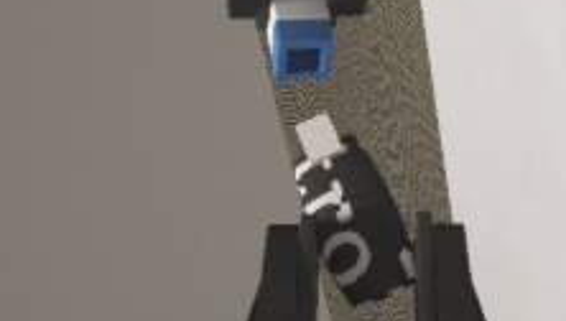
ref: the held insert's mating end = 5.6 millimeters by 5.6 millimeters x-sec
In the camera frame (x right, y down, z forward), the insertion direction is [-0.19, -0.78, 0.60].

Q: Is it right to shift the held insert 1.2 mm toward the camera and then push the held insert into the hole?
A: Not yet. That move goes the wrong way. Swing the held insert's rear end 11.4° left and 2.8° toward the camera, pivoting on its tip. Turn it 21.1° clockwise, as seen from its rear end. Shift the held insert 1.2 mm away from the camera. Then guide it straight in.
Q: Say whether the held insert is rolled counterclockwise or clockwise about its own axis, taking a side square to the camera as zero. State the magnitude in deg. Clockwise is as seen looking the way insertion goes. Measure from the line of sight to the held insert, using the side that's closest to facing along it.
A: Can't tell exactly from this view: probably between 22.0° clockwise and 7.0° counterclockwise. A closer look or another angle would help.
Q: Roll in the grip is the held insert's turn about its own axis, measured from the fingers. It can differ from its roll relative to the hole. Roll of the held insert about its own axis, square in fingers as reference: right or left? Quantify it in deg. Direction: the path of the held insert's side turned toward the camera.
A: Hard to tell from this view: somewhere between 23.0° left and 6.0° right. I'd look again from closer, or from another side.
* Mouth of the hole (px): [304, 62]
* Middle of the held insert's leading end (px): [314, 127]
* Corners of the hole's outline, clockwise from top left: [287, 50], [323, 49], [320, 73], [285, 74]
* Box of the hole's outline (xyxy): [285, 49, 323, 74]
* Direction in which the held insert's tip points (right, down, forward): [-0.38, -0.76, 0.53]
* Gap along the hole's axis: 15.8 mm
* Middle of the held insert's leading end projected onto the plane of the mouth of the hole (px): [303, 57]
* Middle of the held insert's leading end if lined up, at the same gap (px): [315, 131]
